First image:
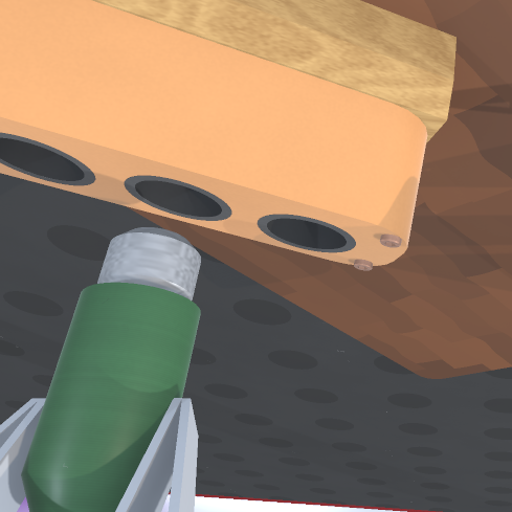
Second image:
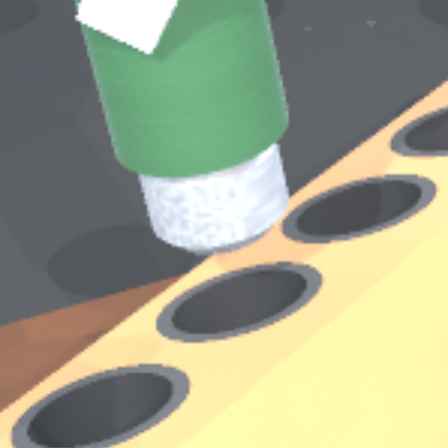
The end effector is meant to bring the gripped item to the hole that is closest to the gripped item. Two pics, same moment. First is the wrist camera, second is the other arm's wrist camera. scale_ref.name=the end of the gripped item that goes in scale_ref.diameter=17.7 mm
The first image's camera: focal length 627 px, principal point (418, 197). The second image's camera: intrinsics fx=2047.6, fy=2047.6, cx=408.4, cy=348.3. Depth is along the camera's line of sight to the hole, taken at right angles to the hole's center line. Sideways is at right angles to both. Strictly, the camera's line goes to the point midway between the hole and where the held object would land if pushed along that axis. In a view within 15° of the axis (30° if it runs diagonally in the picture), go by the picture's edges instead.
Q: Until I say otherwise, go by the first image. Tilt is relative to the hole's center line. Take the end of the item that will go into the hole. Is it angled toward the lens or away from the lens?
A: Away from the lens
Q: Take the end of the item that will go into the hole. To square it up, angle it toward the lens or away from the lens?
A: Toward the lens
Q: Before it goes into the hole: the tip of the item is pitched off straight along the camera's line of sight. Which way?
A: Away from the lens
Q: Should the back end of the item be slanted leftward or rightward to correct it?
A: It should be slanted leftward.
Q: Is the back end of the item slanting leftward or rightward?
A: It slants rightward.
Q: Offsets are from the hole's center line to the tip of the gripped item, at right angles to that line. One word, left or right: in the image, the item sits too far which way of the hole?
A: left
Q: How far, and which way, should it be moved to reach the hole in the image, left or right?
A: 1 mm right
